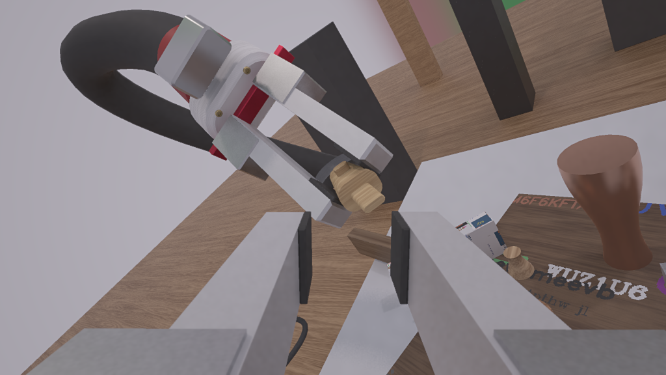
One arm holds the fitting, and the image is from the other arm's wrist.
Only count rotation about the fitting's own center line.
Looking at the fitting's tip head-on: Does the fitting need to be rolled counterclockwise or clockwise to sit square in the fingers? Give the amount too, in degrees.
Counterclockwise, 20 degrees
